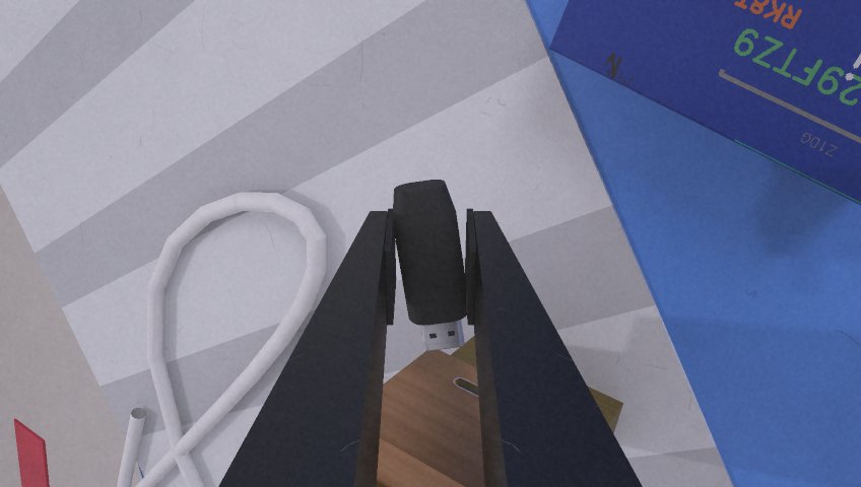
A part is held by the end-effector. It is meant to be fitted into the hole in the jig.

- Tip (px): (444, 346)
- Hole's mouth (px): (473, 388)
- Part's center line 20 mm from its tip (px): (430, 253)
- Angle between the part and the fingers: 101.8°
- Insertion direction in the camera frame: [-0.15, 0.89, 0.44]
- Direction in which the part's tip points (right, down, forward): [0.14, 0.93, 0.33]
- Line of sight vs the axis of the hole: 54.0°
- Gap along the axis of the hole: 11.0 mm
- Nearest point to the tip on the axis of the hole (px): (482, 345)
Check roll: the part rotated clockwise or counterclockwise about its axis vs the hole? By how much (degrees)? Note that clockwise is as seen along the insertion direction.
32.7° counterclockwise
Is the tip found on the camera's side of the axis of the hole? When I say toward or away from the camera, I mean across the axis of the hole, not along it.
Yes
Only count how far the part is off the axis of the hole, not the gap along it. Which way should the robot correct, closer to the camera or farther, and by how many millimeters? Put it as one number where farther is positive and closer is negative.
+3.4 mm
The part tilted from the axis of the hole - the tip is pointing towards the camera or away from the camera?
Towards
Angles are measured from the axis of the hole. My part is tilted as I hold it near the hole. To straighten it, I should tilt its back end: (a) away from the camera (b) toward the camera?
b
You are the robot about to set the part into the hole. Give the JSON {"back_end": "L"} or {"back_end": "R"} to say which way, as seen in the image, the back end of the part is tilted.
{"back_end": "L"}
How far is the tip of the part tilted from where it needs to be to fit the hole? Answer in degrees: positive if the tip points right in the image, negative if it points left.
+17.5°
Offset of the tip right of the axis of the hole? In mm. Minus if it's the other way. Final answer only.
-7.4
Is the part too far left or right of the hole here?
left
